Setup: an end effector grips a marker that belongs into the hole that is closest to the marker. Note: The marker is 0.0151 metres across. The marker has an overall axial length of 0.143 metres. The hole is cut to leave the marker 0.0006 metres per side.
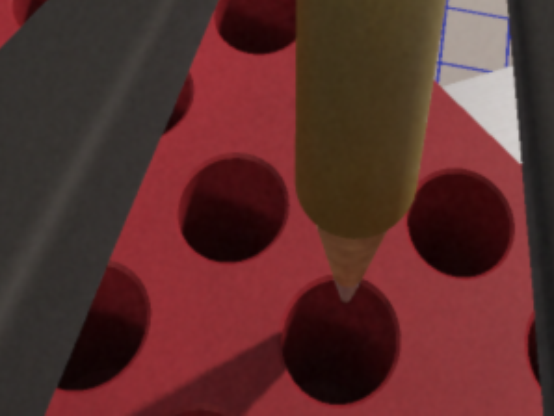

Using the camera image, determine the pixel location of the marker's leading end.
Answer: (346, 296)
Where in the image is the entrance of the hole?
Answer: (339, 338)
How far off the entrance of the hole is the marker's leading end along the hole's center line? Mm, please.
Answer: 1 mm
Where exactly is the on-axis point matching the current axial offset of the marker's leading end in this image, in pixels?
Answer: (340, 334)
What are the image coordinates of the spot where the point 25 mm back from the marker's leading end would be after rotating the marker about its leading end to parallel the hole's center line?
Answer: (362, 210)
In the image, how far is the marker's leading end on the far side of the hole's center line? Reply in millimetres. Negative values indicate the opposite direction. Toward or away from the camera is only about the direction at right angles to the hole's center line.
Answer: 5
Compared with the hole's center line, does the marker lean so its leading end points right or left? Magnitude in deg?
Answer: 3° right
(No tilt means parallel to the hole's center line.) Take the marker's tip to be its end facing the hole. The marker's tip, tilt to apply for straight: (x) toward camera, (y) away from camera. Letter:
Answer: x
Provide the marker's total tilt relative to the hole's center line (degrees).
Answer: 3
